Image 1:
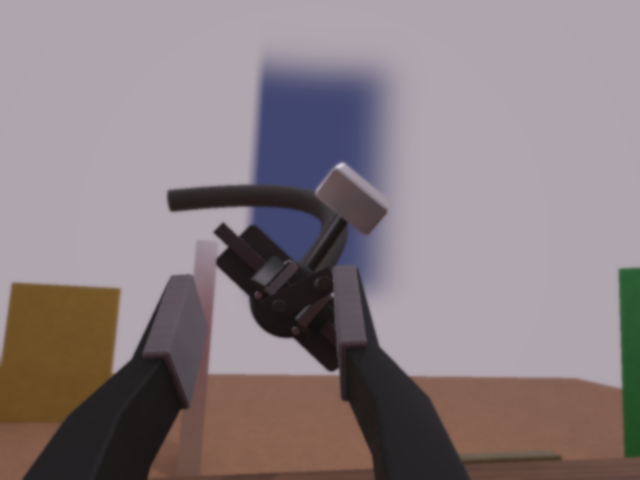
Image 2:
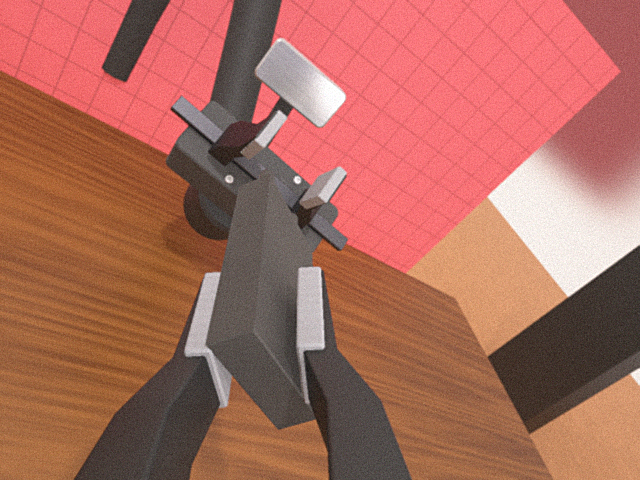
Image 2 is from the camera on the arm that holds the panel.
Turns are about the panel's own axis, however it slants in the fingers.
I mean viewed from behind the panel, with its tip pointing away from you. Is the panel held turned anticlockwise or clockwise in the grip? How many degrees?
anticlockwise, 19.8°
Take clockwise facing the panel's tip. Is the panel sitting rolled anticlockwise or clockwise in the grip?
clockwise
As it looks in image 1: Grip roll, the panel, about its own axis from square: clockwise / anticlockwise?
clockwise
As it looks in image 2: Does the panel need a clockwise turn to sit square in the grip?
yes
